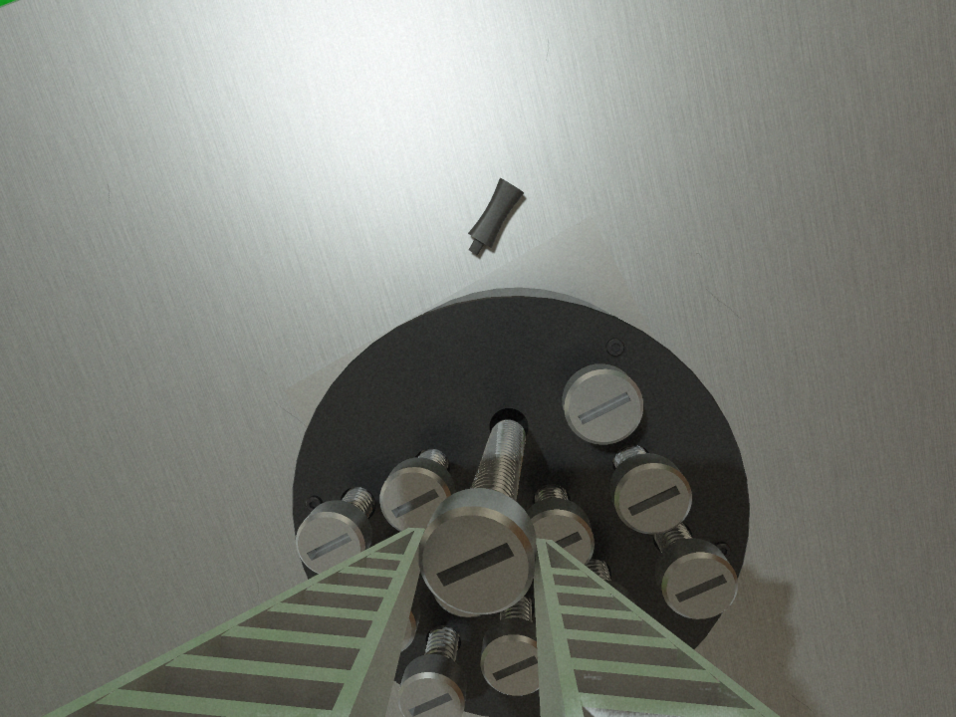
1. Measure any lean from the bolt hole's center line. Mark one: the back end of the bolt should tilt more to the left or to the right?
right

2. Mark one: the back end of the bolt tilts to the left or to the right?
left

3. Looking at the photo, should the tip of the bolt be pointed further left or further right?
It should be pointed further left.
